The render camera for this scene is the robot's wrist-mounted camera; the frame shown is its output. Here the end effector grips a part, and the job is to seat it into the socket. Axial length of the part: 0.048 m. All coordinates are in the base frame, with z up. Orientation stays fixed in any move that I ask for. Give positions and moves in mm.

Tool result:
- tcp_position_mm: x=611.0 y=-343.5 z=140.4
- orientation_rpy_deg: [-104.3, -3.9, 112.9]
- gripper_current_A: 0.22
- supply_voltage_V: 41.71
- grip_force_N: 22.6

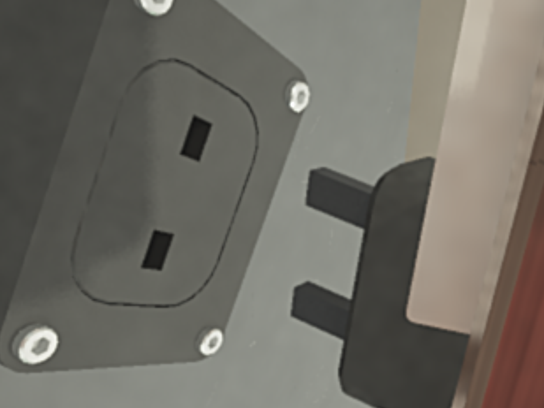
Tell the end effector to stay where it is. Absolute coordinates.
x=611.0 y=-343.5 z=140.4
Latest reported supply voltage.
41.71 V
